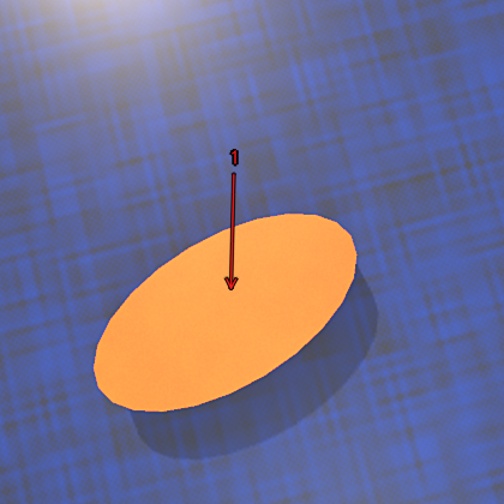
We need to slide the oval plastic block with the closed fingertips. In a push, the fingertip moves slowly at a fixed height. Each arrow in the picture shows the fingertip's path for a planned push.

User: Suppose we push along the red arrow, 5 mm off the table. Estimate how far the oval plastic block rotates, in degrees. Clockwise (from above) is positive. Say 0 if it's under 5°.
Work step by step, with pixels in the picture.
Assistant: The push goes from [233, 174] to [231, 288].
In the picture, it goes mostly down.
The center of mass is at [229, 310].
The push's line passes through the center of mass.
Pushing down, through the center of mass, slides it with almost no turn.
Answer: 0
